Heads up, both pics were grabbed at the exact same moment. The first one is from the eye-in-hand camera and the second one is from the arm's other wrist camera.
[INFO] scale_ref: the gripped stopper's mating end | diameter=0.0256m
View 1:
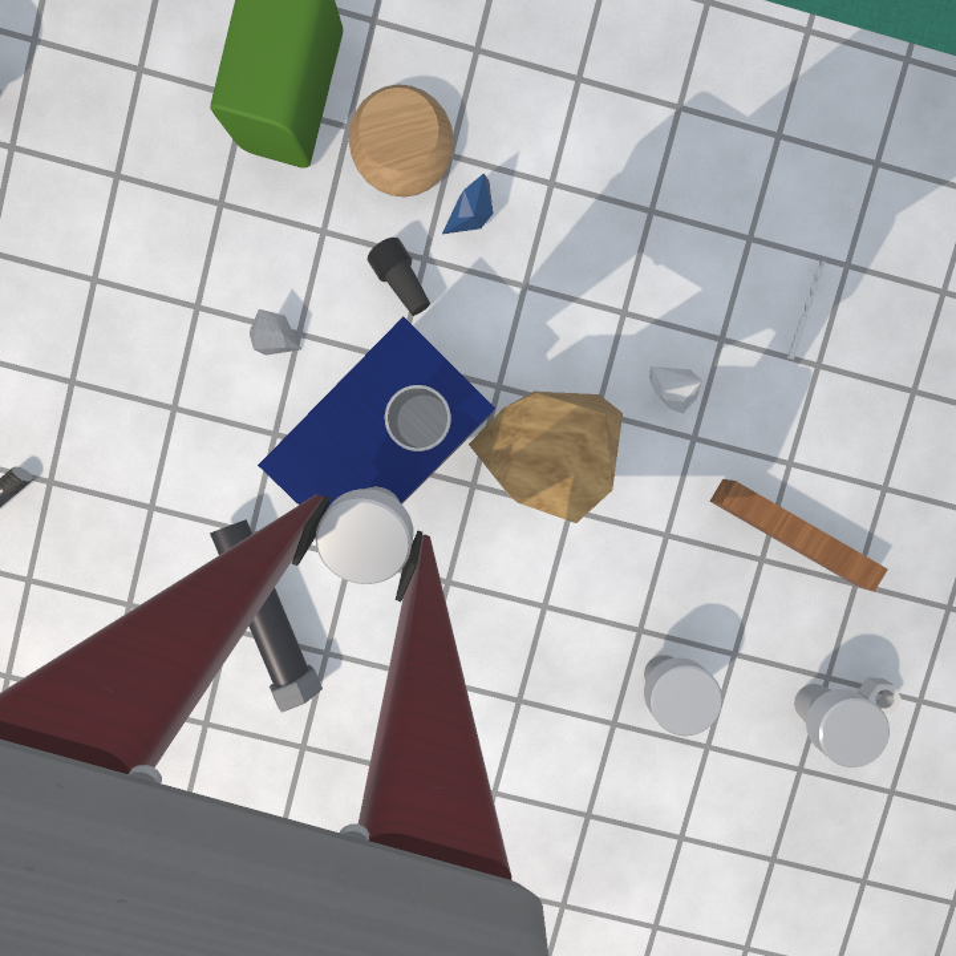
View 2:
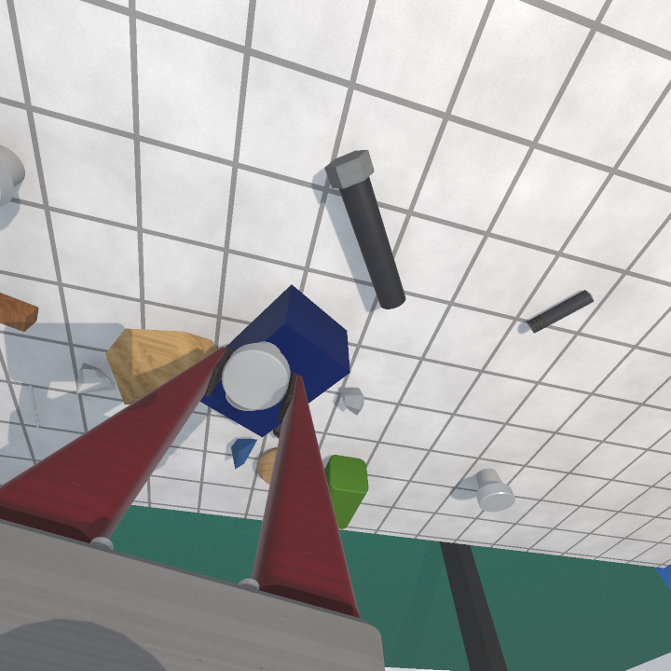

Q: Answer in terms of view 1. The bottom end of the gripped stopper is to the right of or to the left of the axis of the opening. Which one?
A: Left
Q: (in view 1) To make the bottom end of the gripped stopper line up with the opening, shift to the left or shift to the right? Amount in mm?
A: Right, 17.2 mm
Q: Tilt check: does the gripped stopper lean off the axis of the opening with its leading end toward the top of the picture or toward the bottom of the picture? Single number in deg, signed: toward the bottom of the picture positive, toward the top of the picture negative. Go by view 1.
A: -16
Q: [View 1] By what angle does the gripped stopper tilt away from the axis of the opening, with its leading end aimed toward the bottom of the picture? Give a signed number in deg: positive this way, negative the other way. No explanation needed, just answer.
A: -16
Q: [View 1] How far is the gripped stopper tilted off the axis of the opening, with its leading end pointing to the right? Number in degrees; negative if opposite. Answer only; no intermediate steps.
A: 0
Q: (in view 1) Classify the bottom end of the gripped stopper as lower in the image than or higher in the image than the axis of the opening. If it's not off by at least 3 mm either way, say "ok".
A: Lower
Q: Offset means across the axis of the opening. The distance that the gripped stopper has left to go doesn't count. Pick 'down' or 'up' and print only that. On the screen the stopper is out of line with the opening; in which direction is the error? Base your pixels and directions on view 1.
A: down
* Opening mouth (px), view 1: [417, 418]
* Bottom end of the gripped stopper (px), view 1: [377, 509]
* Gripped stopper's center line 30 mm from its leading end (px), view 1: [364, 540]
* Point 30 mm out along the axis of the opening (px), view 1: [410, 413]
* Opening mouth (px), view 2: [246, 396]
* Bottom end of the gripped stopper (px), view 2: [264, 357]
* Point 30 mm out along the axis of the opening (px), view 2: [238, 431]
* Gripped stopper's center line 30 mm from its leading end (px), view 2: [255, 379]
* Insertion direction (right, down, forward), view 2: [-0.02, -0.58, 0.81]
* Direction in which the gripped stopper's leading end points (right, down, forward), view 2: [-0.02, -0.33, 0.94]
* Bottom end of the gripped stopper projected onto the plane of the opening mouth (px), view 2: [266, 351]
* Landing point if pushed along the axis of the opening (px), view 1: [379, 508]
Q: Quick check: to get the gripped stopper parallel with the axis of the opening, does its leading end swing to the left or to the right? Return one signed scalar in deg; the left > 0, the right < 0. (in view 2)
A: 5
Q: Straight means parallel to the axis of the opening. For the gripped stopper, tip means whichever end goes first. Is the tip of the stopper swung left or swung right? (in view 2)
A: It's swung right.
